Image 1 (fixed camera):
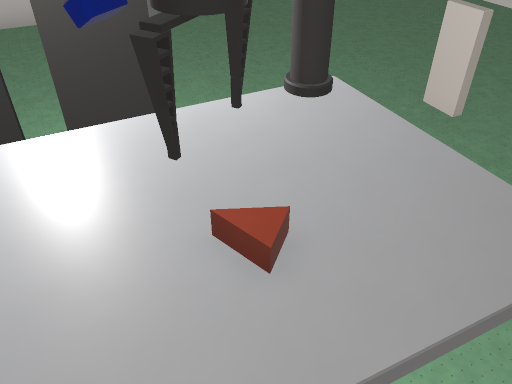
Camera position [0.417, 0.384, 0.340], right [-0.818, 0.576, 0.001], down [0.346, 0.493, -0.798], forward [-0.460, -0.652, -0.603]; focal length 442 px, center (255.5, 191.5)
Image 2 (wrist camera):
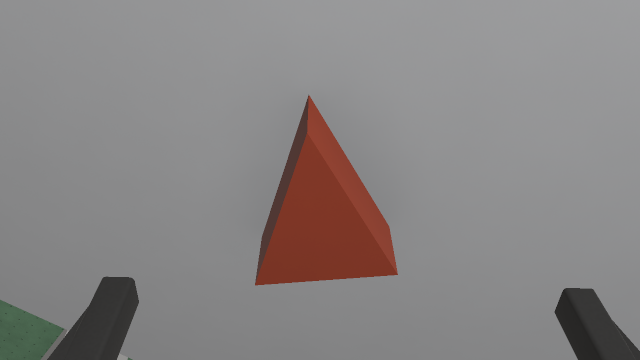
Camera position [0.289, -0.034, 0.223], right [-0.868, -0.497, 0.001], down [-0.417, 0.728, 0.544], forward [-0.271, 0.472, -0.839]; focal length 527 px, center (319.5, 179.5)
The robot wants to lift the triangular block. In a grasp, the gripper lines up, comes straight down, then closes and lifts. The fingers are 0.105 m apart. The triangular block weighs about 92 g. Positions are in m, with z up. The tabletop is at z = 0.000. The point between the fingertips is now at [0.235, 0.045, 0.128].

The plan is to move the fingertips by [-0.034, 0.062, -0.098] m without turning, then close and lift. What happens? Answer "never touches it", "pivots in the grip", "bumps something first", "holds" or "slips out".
holds

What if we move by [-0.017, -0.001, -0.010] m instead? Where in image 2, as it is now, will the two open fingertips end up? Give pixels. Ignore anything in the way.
[211, 283] and [594, 292]

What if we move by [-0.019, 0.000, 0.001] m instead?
[209, 321] and [615, 330]

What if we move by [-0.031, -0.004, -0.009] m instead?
[260, 297] and [639, 306]

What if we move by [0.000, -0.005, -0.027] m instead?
[170, 211] and [534, 221]

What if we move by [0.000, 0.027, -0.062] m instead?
[161, 215] and [443, 223]

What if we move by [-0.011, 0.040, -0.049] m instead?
[167, 272] and [452, 279]

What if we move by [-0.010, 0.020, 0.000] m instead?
[147, 350] and [532, 359]

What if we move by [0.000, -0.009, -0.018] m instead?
[167, 220] and [556, 230]
